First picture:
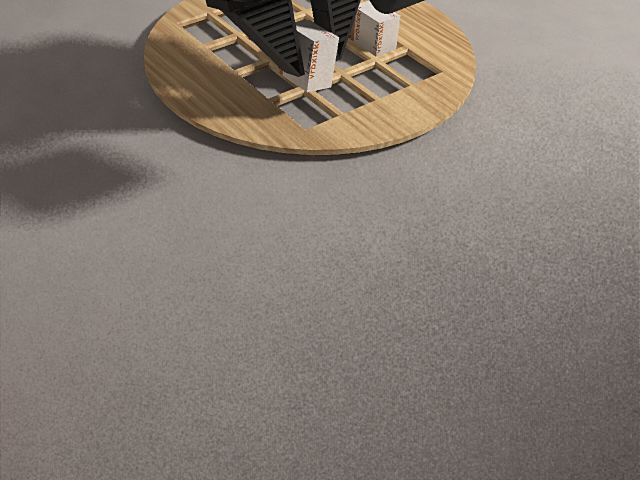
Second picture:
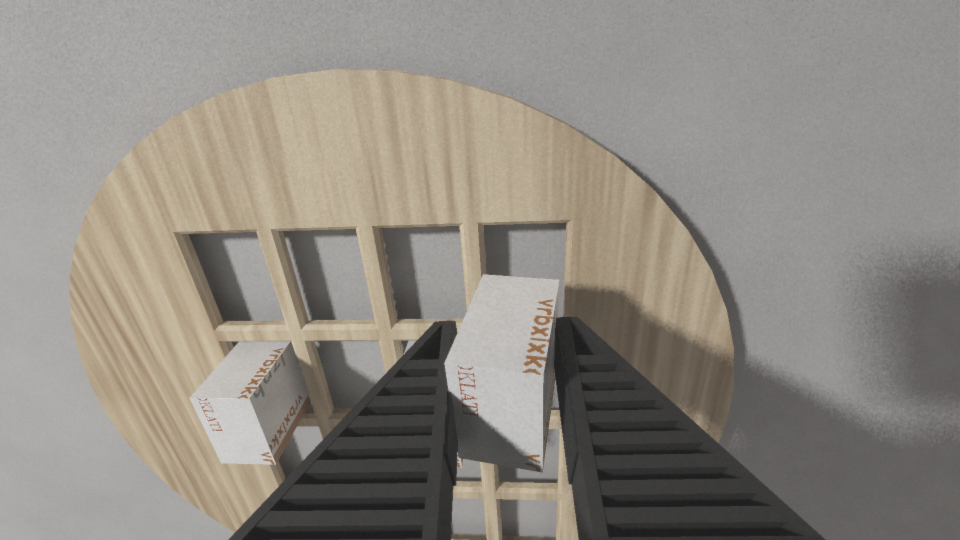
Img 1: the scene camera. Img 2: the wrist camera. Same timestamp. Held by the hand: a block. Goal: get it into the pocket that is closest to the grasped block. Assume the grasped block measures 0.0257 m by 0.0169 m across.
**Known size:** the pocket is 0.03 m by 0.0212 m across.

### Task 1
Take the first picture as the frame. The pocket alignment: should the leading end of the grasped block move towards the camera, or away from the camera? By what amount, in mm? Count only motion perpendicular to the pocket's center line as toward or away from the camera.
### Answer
towards, 3 mm

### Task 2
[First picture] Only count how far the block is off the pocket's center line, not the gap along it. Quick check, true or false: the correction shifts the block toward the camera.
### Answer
True

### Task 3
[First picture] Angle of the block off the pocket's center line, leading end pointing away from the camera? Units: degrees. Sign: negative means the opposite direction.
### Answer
-9

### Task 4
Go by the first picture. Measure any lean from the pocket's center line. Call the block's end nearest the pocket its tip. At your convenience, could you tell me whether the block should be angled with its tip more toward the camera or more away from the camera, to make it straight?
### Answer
Away

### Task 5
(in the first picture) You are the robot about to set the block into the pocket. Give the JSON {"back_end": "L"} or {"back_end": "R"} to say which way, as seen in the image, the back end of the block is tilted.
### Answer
{"back_end": "R"}

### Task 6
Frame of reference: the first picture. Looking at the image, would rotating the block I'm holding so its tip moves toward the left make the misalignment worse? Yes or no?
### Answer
Yes

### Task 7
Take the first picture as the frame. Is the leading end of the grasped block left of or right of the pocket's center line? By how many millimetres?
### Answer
left, 1 mm
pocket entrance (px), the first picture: (304, 108)
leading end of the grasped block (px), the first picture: (304, 80)
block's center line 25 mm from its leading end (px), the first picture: (310, 37)
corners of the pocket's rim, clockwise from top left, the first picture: (274, 102), (304, 90), (335, 115), (305, 128)
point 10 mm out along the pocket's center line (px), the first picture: (305, 93)
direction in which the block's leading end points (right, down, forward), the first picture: [-0.14, 0.81, 0.58]
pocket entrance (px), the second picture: (525, 278)
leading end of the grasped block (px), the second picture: (521, 323)
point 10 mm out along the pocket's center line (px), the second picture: (526, 298)
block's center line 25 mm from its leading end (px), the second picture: (500, 405)
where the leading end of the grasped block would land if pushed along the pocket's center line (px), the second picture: (520, 286)
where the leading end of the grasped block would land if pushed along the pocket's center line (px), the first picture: (304, 105)
